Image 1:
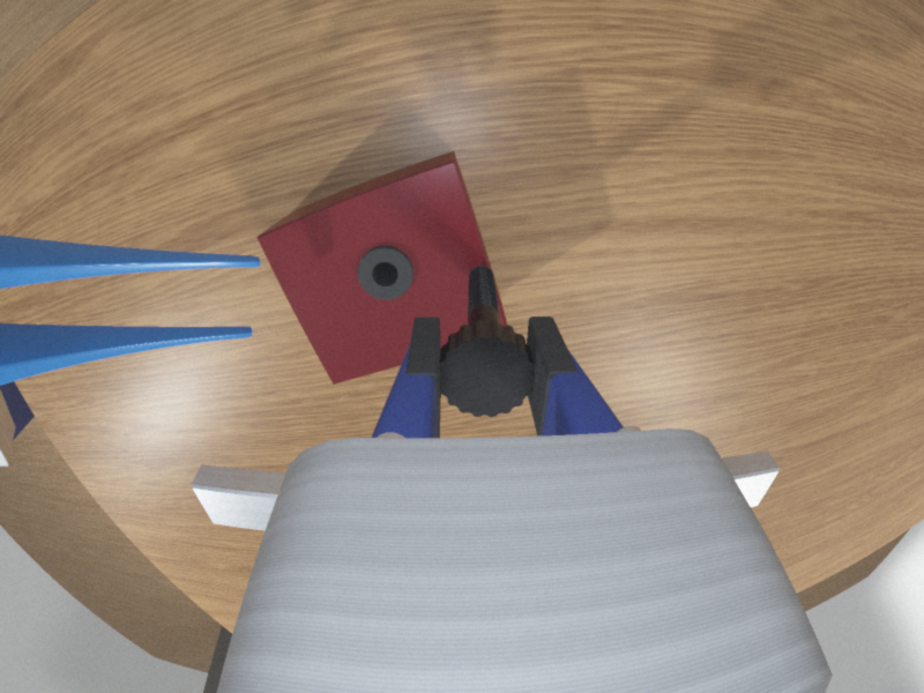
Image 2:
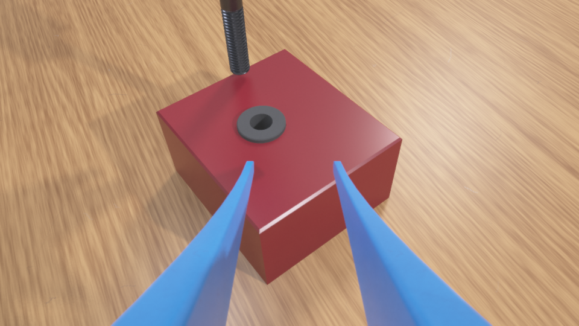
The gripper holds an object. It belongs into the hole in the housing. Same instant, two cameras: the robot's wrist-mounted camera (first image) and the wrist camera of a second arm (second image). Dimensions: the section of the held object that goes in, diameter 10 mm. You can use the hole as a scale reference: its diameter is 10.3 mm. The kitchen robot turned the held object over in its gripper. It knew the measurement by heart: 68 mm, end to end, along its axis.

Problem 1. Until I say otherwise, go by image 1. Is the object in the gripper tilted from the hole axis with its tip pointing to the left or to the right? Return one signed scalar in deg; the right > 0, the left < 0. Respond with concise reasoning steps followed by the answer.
Tip at (481, 277)
50 mm back along its center line: (484, 342)
If it were straight, that would be at (493, 343)
The difference has a component of 8.7 px to the left
At about 3.57 px/mm, that's 8.7 / 3.57 = 2.4 mm
Its tail end leans asin(2.4 / 50) = 3° that way, so its tip points to the right
Answer: 3
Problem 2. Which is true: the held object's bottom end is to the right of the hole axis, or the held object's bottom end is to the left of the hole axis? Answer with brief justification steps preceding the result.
Tip at (481, 277), hole at (385, 274)
Gap along the axis ≈ 1.7 mm
Pushed straight in, it lands at (481, 275)
Its miss has a component of 96.2 px to the right
Scale that way ≈ 2.6 px/mm
Offset = 96.2 / 2.6 = 37.0 mm
Answer: right
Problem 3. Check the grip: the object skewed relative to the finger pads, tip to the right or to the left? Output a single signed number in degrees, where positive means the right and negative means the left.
3
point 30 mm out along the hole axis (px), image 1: (372, 307)
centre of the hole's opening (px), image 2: (261, 121)
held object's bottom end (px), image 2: (240, 68)
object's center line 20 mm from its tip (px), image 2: (235, 35)
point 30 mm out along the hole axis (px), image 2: (255, 67)
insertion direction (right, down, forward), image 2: [0.03, 0.64, 0.76]
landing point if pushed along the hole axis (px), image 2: (240, 71)
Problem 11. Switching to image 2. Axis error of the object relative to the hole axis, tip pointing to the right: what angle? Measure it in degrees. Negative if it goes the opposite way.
0
